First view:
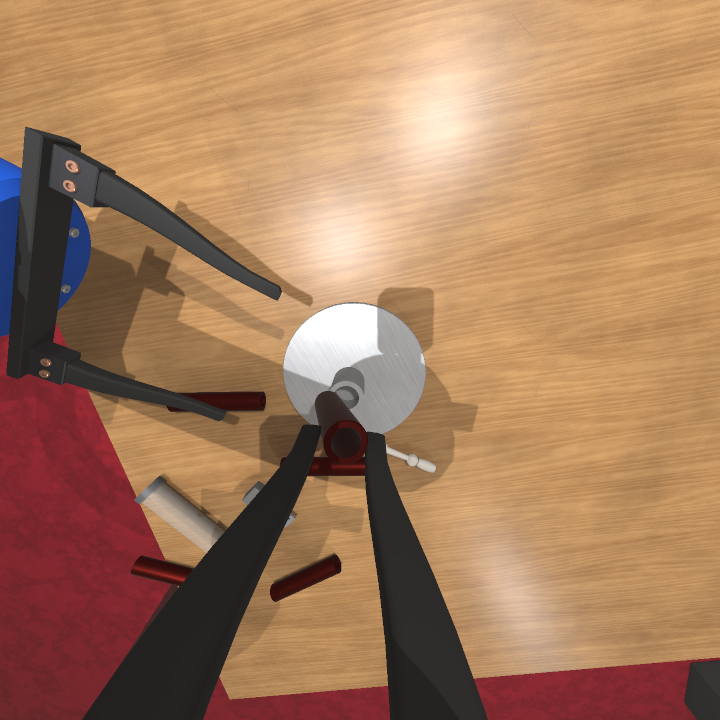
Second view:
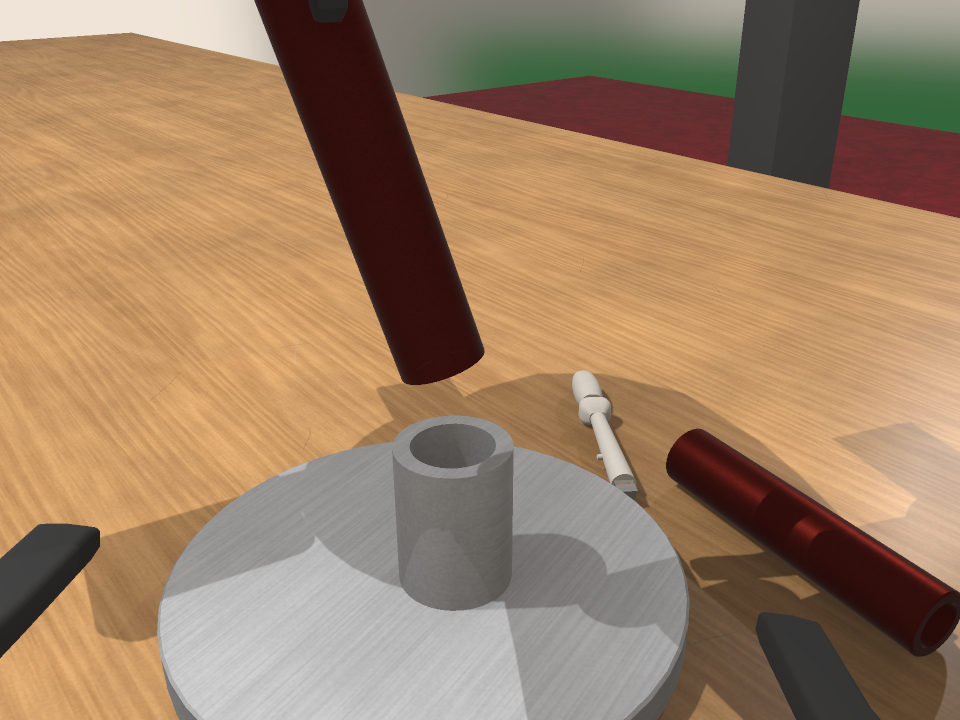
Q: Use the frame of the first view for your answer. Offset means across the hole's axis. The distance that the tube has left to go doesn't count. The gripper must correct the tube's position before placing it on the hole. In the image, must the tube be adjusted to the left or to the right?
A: To the right

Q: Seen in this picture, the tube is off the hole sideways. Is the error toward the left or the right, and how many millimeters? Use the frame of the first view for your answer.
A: Toward the left, 10 mm

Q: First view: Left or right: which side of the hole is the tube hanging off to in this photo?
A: left

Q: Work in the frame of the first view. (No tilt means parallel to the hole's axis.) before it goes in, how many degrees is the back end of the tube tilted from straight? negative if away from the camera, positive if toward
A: +16°

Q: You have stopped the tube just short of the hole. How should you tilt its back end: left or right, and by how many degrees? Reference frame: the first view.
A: Left, 9°

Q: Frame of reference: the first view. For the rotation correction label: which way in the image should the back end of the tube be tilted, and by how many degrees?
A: Left, 9°

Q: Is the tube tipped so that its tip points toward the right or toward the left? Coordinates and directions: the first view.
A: Its tip points toward the left.

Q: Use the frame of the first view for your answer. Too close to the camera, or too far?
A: Too close.

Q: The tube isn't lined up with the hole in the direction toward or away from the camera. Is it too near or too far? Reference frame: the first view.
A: Too near

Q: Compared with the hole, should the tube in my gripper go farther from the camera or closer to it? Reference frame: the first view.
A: It should go farther from the camera.
